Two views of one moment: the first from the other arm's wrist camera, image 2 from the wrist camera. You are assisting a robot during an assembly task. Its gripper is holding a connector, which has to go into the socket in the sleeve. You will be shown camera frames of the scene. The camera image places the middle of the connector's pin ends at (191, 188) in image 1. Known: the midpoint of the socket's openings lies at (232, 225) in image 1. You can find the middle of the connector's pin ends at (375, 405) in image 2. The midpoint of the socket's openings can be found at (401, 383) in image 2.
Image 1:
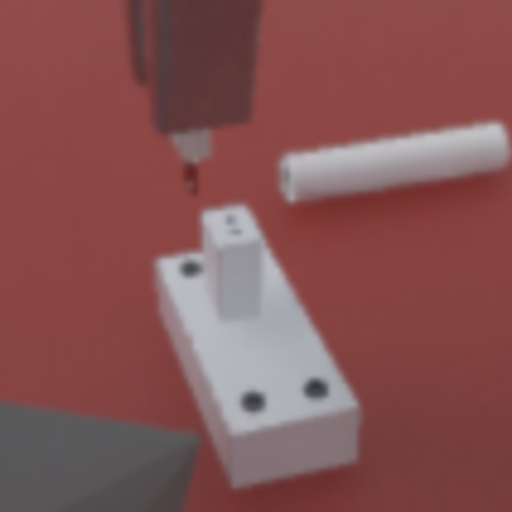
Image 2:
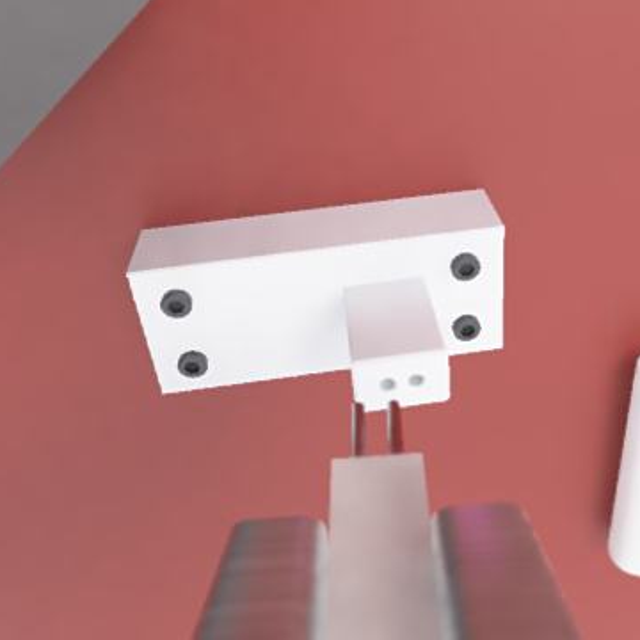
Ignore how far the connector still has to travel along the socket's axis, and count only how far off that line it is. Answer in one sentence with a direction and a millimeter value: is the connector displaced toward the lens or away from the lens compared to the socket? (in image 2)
It is displaced 8.1 mm toward the lens.
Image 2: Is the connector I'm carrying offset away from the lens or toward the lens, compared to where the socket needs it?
It's offset toward the lens.
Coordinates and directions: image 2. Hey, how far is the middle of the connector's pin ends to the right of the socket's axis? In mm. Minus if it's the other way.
-3.2
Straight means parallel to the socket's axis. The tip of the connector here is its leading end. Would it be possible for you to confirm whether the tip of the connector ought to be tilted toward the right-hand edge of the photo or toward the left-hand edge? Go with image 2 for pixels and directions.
It ought to be tilted toward the left-hand edge.
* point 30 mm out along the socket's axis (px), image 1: (228, 68)
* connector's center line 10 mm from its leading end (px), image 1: (190, 137)
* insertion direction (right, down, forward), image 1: [0.03, 0.86, 0.52]
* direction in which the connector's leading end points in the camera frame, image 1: [0.02, 0.81, 0.58]
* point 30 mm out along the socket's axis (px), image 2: (453, 630)
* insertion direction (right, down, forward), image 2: [-0.11, -0.48, 0.87]
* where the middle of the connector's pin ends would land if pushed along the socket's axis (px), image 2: (365, 336)
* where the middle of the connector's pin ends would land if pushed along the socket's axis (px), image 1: (194, 244)
